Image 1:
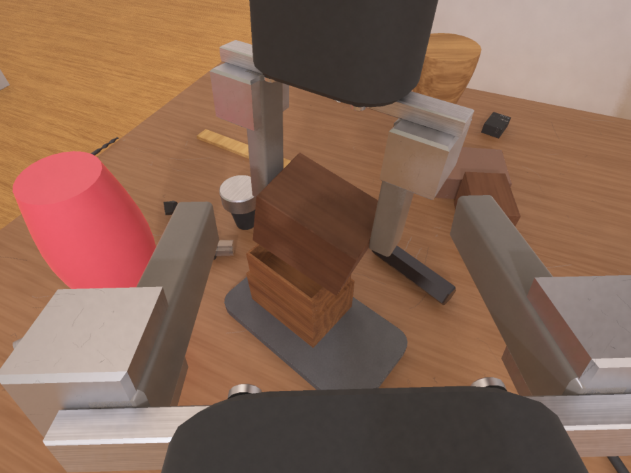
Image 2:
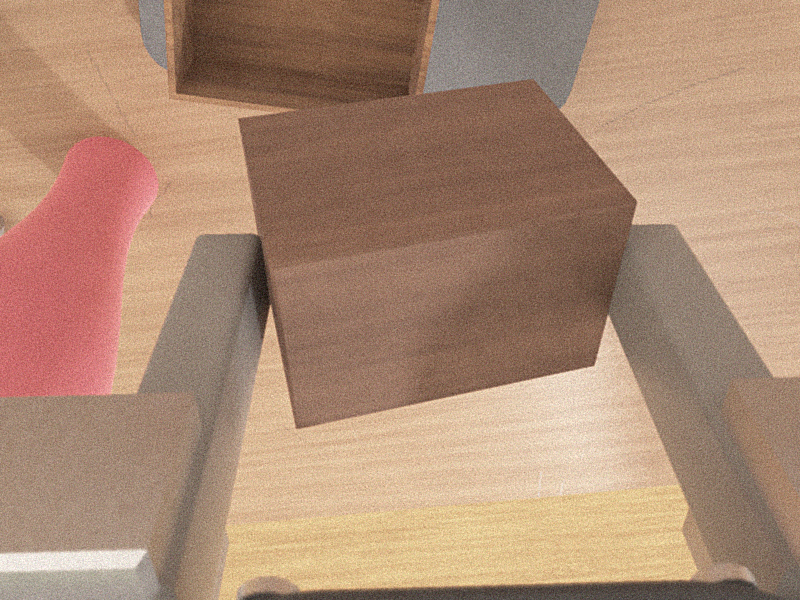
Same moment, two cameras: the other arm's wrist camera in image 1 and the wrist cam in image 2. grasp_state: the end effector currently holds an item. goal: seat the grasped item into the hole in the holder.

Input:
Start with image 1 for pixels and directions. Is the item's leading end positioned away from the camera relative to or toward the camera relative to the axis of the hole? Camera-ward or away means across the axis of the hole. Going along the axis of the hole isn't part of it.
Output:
Toward
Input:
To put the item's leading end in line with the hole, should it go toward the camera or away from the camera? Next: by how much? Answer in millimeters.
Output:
22.3 mm away
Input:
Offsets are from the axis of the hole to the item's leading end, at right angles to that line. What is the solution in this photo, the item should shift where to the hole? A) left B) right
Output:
A
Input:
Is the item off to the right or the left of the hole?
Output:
It's off to the right.
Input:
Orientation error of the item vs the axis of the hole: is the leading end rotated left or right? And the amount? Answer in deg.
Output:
10 degrees left
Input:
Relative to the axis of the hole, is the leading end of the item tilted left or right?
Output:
Left
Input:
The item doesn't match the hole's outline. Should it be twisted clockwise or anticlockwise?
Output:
clockwise
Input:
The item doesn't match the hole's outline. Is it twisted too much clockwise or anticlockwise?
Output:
anticlockwise
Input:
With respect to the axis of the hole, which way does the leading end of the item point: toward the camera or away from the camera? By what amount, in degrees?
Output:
11 degrees away
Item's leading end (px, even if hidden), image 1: (311, 245)
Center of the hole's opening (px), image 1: (298, 257)
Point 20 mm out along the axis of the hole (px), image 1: (297, 236)
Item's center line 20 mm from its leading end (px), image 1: (318, 224)
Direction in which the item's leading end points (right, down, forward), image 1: [-0.18, 0.51, 0.84]
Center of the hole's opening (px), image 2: (299, 31)
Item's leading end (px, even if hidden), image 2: (391, 181)
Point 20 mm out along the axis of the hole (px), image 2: (290, 70)
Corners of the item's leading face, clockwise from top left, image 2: (240, 119), (529, 80), (511, 230), (266, 272)
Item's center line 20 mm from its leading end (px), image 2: (421, 246)
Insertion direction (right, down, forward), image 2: [-0.01, -0.65, 0.76]
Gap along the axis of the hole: 37.8 mm
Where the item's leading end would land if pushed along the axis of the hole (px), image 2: (391, 92)
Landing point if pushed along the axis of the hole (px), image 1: (312, 285)
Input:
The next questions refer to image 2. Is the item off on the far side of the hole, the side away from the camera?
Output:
Yes
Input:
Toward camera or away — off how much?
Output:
10.7 mm away from the camera.
